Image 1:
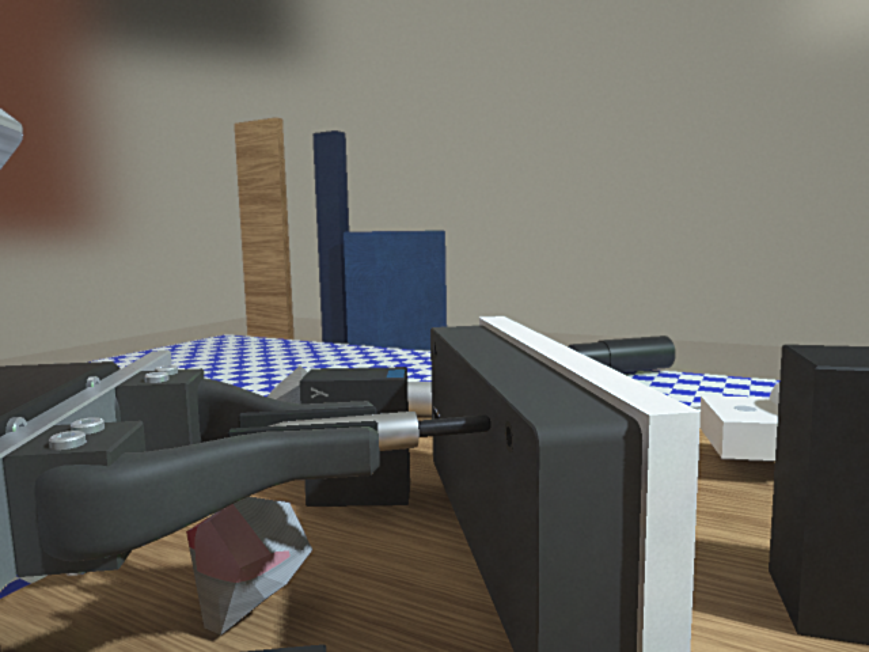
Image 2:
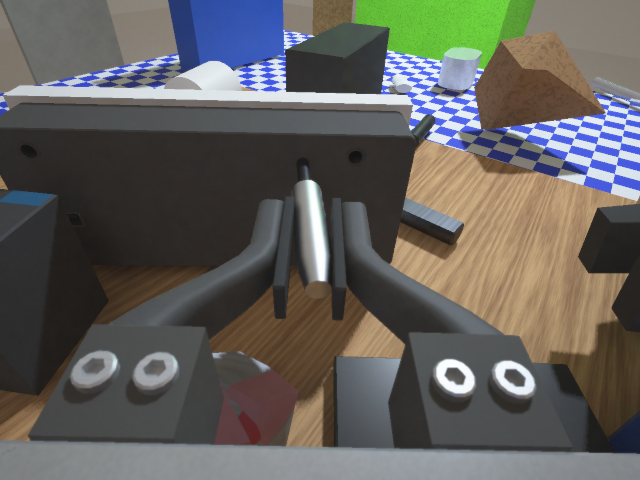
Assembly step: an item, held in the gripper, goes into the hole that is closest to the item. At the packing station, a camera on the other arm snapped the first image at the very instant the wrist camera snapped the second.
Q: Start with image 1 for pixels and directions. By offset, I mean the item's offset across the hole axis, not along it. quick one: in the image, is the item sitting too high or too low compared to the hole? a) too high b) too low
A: a
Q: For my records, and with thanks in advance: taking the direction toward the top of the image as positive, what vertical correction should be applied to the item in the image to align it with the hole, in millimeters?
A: -3 mm
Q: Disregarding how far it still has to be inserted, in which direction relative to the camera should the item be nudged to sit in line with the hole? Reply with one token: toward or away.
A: toward
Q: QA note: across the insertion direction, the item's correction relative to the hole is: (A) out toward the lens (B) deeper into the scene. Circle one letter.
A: A
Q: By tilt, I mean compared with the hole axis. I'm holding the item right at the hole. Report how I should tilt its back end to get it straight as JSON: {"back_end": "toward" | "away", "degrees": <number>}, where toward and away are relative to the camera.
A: {"back_end": "away", "degrees": 4}
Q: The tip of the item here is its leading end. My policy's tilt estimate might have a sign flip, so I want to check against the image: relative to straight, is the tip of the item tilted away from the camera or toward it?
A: The tip is tilted away from the camera.
